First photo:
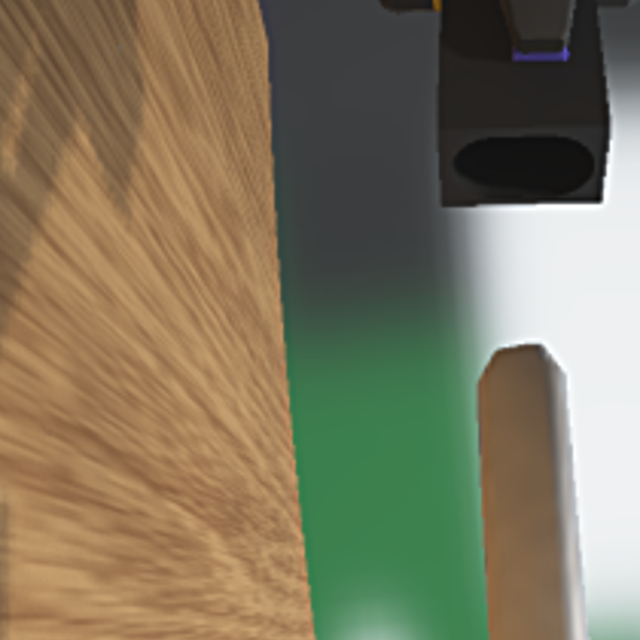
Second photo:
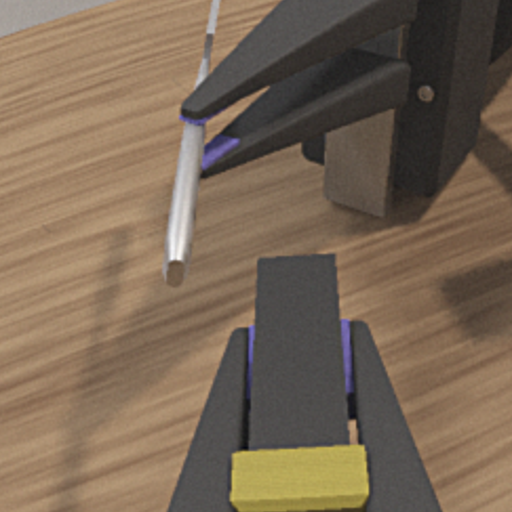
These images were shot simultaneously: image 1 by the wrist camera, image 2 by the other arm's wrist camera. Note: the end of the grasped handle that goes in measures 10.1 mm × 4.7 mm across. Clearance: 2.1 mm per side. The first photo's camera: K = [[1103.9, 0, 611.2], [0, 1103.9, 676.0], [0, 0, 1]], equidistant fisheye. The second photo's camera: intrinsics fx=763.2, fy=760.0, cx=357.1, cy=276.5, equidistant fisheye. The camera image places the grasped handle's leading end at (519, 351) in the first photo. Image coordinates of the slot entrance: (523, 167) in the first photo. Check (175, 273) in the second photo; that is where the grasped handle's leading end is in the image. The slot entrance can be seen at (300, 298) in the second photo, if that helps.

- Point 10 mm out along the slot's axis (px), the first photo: (526, 240)
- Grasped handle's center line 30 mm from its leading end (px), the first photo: (536, 602)
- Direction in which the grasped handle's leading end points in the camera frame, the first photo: [-0.09, -0.96, 0.27]
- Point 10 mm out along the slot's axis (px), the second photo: (300, 258)
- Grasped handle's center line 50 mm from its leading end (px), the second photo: (195, 127)
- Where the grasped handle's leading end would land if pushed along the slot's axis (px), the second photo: (168, 308)
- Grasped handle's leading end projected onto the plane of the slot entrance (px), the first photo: (516, 291)
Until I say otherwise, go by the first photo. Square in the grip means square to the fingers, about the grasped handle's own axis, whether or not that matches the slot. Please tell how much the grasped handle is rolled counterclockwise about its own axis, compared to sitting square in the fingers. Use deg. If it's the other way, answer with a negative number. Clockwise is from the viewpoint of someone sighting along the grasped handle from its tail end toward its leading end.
10
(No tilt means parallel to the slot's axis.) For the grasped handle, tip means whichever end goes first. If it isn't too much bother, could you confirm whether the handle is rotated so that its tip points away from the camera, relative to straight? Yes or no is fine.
No
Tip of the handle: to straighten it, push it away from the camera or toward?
Away
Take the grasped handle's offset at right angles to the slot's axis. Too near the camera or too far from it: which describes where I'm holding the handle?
Too far from it.
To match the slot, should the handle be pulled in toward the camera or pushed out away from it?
Pulled in
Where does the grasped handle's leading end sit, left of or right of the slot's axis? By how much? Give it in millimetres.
Left, 1 mm
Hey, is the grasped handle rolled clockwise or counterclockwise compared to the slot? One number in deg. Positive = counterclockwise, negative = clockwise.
15
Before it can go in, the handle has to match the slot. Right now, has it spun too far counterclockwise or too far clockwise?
counterclockwise
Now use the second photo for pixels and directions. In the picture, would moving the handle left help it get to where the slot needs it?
No
